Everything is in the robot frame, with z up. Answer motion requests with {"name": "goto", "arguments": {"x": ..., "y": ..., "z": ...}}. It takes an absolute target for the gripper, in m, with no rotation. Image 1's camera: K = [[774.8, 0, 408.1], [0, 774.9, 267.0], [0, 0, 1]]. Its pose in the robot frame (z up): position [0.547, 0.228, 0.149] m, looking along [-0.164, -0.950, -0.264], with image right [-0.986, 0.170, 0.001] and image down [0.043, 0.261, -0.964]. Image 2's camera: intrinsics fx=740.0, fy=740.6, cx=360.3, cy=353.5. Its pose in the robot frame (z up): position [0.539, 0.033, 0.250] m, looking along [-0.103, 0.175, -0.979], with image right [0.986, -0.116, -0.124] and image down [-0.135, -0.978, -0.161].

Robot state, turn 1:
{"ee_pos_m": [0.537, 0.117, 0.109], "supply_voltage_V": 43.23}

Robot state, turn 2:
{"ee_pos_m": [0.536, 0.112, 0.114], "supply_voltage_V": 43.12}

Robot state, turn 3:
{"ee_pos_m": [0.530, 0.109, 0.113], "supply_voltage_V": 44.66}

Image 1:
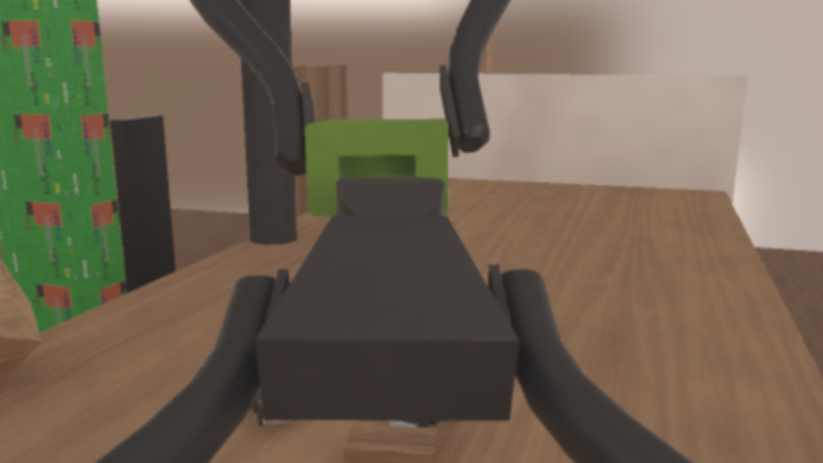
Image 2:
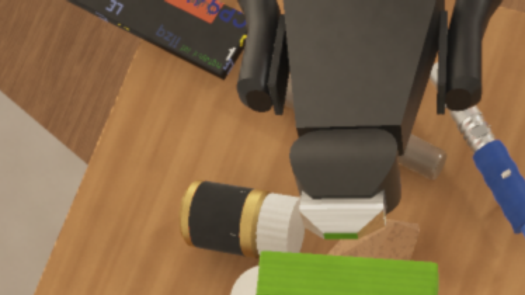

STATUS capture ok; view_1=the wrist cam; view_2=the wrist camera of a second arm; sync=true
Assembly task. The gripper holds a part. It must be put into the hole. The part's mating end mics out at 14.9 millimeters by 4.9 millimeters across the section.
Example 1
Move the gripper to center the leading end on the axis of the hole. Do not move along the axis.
{"name": "goto", "arguments": {"x": 0.533, "y": 0.108, "z": 0.114}}
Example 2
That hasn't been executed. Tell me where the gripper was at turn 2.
[0.536, 0.112, 0.114]
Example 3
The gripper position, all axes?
[0.530, 0.109, 0.113]
